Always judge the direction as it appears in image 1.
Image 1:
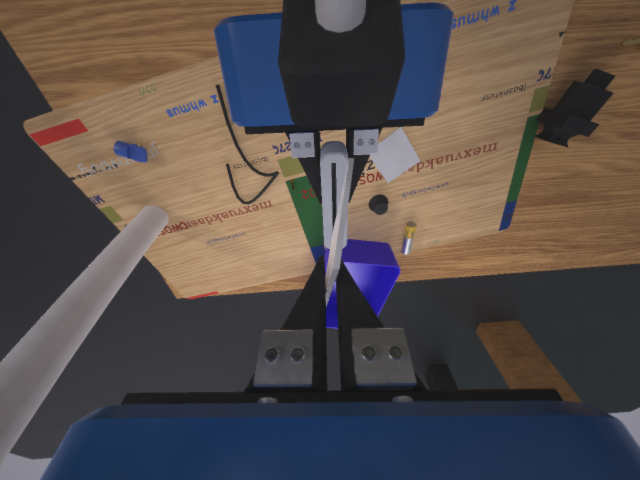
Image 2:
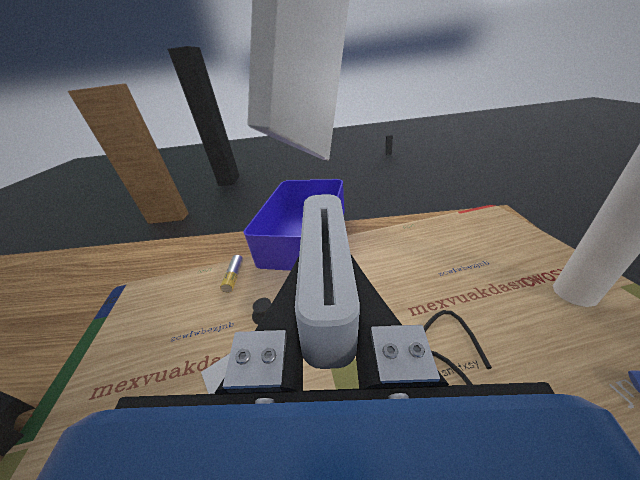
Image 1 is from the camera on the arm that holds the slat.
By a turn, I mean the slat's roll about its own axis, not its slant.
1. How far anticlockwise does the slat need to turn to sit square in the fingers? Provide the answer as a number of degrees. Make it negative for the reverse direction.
7

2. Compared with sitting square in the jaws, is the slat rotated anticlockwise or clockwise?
Clockwise

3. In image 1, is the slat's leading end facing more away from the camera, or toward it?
Away
